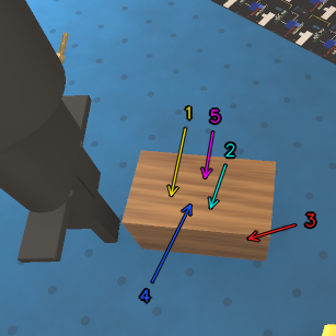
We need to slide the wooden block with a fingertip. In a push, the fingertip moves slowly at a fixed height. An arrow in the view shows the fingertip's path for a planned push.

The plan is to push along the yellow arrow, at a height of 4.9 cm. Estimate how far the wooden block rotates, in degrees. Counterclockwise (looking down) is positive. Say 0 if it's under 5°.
33
